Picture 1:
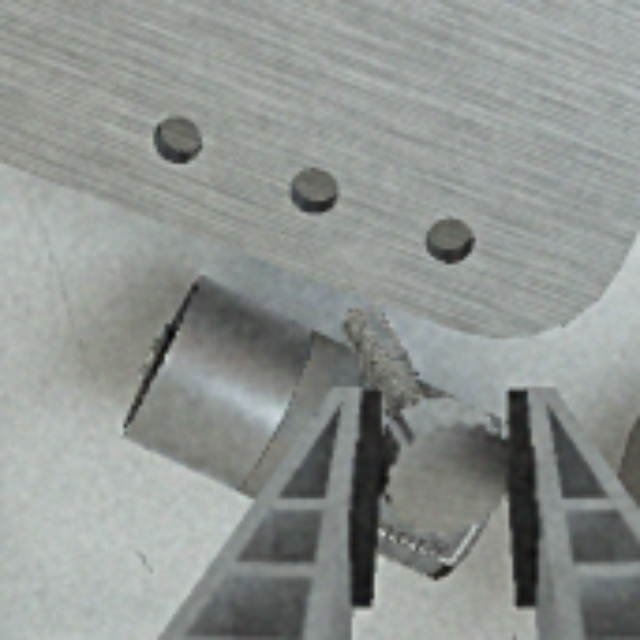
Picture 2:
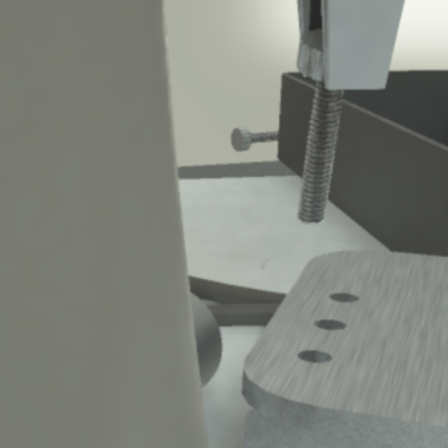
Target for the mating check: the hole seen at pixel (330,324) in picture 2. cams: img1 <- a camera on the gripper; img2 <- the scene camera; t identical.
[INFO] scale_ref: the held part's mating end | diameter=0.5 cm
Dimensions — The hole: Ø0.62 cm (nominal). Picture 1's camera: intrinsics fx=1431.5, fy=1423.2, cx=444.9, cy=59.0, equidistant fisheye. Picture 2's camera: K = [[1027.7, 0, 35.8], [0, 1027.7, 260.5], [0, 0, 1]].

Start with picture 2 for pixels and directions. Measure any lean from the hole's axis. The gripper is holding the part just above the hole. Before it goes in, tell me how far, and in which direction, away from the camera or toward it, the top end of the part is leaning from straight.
16 degrees, toward the camera

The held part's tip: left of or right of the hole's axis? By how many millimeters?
4.9 mm left

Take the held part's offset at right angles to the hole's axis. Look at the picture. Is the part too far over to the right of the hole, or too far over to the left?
left

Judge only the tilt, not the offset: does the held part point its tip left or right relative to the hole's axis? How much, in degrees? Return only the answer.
4 degrees left

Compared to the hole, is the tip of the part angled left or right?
Left.

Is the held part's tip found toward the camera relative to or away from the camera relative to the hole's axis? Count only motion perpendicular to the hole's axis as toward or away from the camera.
toward

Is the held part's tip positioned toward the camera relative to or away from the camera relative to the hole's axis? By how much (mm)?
8.6 mm toward
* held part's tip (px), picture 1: (363, 322)
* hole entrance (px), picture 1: (314, 191)
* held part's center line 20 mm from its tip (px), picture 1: (409, 406)
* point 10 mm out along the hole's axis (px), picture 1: (306, 221)
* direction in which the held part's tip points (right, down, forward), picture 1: [-0.28, -0.25, 0.93]
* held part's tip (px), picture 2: (310, 218)
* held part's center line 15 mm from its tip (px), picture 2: (321, 145)
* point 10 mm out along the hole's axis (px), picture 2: (333, 276)
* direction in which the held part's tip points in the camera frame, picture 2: [0.02, 0.84, 0.54]
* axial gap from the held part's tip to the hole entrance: 23.3 mm
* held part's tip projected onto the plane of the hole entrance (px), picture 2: (303, 337)
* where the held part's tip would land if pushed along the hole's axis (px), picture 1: (373, 241)
